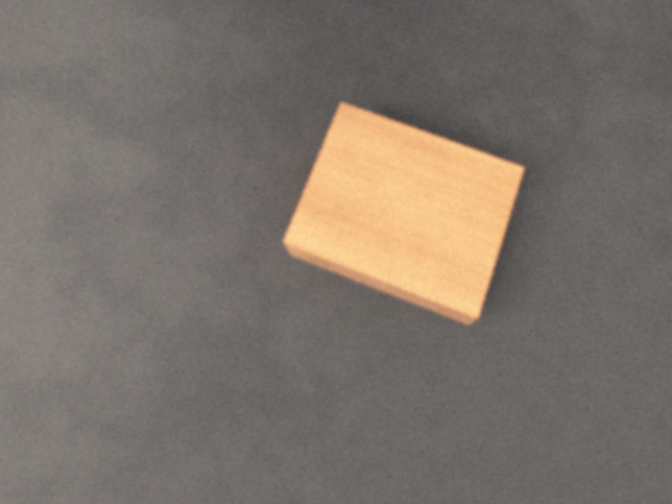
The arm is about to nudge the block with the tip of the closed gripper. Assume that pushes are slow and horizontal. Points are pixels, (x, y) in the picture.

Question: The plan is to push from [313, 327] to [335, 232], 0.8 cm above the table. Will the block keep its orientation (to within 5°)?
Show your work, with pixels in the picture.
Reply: In the picture, it goes mostly up.
The center of mass is at [404, 212]. Projected to the push's height, it's at [403, 216].
The push's line passes left of the center of mass.
Pushing up, left of the center of mass, turns it clockwise.
Answer: No
